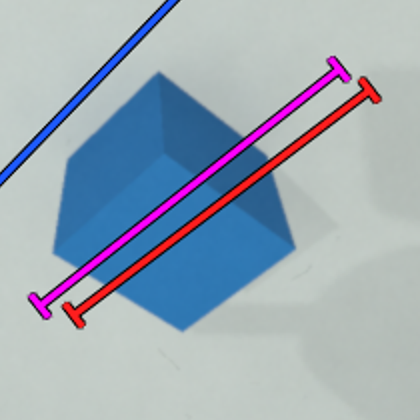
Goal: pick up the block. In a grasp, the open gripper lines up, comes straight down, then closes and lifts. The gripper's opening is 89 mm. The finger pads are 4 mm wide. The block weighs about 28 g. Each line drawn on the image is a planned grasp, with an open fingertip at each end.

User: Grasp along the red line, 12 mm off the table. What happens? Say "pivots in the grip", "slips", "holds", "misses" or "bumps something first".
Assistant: holds
